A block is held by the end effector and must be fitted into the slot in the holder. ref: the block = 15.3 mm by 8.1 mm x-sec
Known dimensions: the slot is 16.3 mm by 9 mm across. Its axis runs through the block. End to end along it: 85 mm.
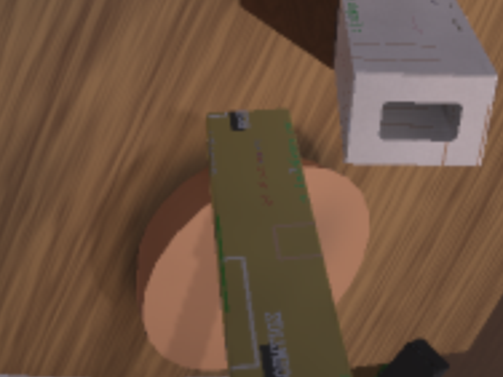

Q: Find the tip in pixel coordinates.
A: (247, 126)

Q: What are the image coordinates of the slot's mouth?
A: (420, 121)

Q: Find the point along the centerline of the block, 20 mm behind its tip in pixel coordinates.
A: (259, 205)

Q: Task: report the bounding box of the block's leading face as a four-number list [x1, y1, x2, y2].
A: [205, 106, 290, 144]

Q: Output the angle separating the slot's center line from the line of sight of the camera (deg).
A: 32

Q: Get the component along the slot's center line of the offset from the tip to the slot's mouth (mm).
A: 9.8

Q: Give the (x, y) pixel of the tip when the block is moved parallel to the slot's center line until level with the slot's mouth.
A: (250, 100)

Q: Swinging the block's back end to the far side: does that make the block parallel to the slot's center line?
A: No

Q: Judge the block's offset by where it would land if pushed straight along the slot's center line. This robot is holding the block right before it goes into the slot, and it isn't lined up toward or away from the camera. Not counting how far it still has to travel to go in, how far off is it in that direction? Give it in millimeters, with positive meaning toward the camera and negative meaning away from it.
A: +8.8 mm

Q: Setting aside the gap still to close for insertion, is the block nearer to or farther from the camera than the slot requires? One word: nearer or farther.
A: nearer

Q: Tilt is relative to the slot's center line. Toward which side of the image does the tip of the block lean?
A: Left

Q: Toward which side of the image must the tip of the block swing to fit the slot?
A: Right

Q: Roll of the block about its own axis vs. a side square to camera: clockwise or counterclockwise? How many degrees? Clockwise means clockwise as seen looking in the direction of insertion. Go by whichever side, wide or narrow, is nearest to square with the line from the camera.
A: 6 degrees clockwise

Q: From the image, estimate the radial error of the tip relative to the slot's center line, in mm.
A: 34.0
